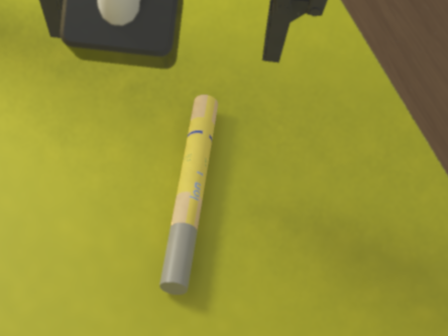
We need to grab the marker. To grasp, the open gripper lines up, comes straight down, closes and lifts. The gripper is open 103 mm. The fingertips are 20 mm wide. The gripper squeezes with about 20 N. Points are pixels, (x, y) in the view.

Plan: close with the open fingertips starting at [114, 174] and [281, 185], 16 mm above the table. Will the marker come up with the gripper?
No.
